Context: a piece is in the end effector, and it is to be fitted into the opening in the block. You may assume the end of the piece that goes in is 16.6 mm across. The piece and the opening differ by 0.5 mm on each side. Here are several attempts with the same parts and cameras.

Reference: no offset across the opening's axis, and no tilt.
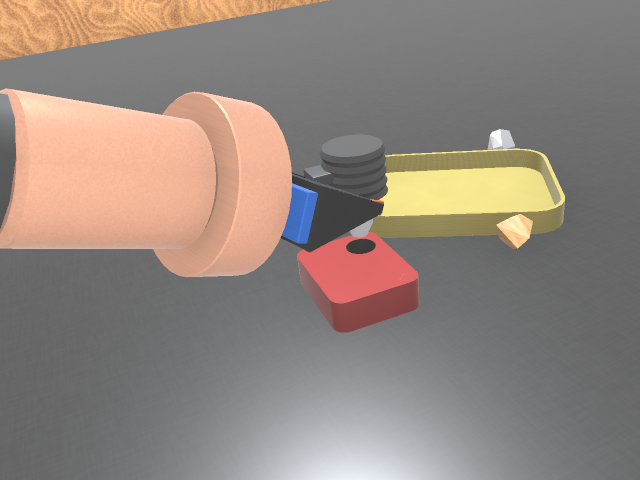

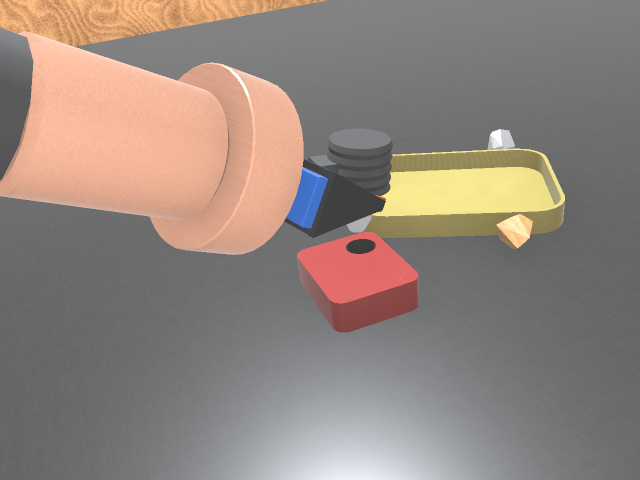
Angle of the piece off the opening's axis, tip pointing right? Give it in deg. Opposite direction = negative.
-7
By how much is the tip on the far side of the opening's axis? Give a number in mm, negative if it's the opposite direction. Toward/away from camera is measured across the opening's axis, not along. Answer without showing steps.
-1
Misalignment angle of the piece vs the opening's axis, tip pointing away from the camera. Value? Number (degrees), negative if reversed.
-1
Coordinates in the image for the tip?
(356, 229)
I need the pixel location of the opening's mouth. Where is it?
(360, 246)

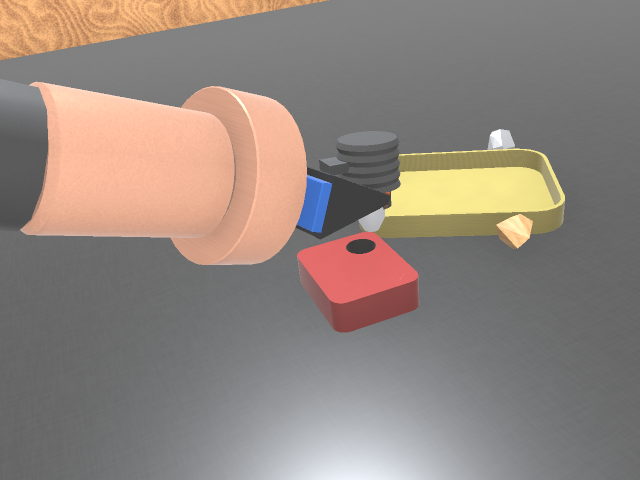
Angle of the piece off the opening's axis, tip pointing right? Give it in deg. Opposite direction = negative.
-2
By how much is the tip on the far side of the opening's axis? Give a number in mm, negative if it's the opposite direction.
6
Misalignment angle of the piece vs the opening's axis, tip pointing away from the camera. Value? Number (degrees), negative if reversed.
-6
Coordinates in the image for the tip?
(371, 229)
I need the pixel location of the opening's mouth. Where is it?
(360, 246)

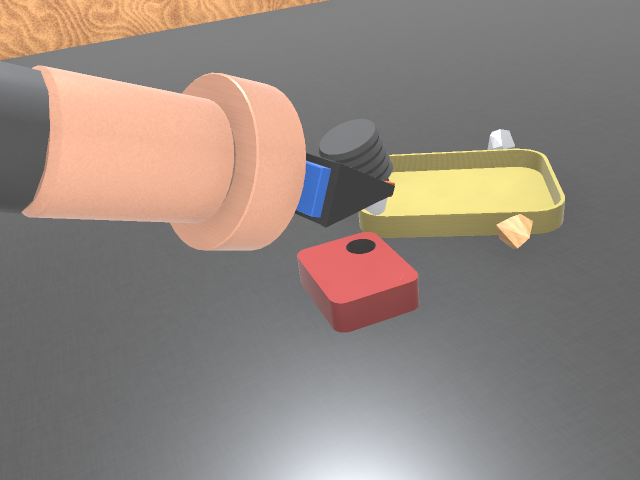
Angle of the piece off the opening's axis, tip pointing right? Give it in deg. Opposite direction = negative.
15
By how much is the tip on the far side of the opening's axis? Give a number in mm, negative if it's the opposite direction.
19
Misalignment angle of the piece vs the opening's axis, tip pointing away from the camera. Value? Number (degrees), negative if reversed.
10
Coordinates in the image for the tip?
(378, 210)
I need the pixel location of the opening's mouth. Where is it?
(360, 246)

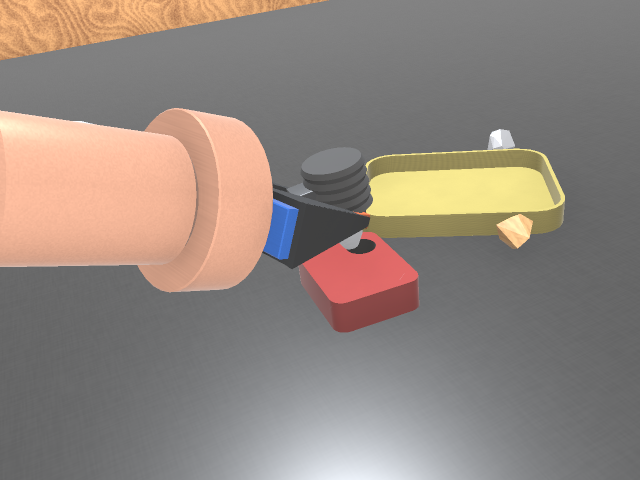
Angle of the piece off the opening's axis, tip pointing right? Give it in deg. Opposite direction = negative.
7
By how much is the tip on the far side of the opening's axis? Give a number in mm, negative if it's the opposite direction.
-2
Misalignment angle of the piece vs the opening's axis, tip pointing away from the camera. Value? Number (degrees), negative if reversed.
2
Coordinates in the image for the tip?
(351, 245)
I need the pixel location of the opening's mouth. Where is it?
(360, 246)

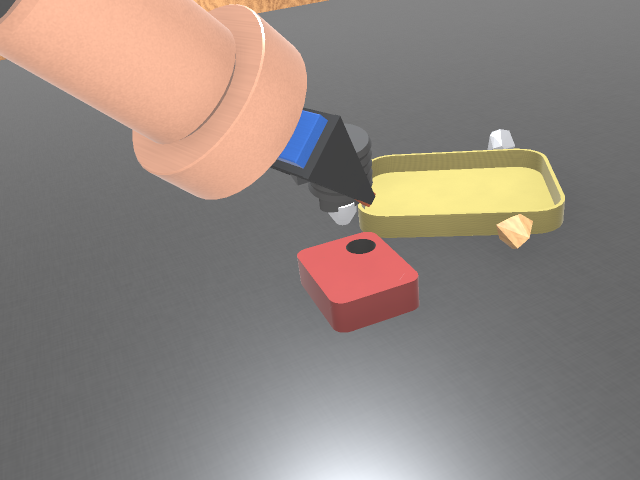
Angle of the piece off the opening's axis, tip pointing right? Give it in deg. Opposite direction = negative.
-2
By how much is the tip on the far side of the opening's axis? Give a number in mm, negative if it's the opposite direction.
3
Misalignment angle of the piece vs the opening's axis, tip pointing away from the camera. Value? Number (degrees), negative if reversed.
12
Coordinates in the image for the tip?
(343, 220)
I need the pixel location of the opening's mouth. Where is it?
(360, 246)

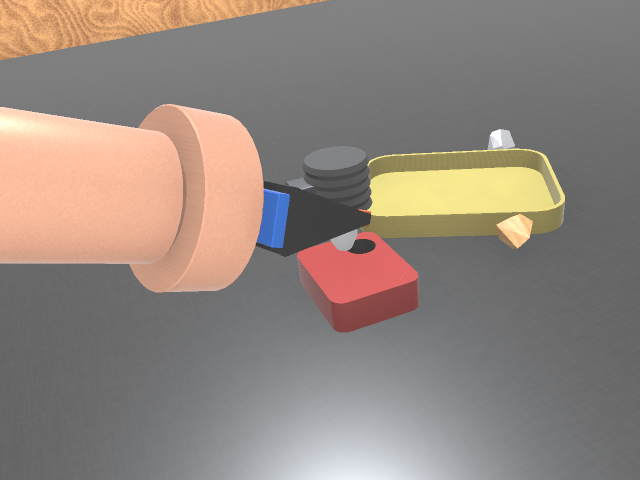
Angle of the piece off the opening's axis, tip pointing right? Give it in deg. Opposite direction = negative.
0
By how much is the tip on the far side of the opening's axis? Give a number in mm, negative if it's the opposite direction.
-9
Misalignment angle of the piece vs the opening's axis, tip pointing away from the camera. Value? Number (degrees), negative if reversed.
0
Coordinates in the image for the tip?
(344, 247)
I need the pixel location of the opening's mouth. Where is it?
(360, 246)

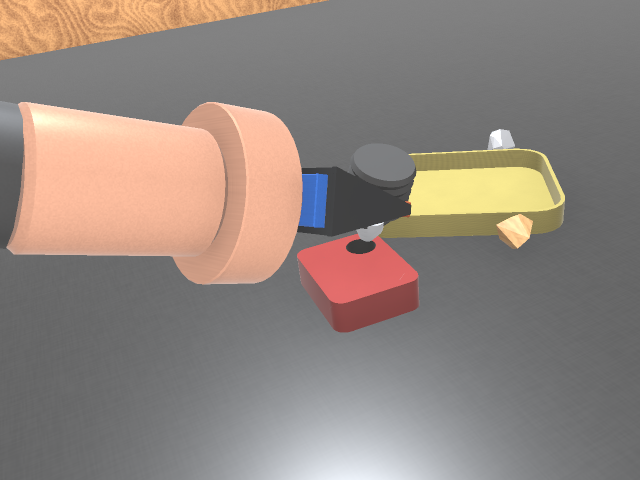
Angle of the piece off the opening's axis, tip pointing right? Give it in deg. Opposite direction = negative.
-13
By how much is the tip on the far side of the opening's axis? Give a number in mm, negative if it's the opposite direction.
4
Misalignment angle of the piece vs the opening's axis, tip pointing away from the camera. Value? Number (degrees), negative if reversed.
15
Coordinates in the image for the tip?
(366, 236)
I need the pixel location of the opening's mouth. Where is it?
(360, 246)
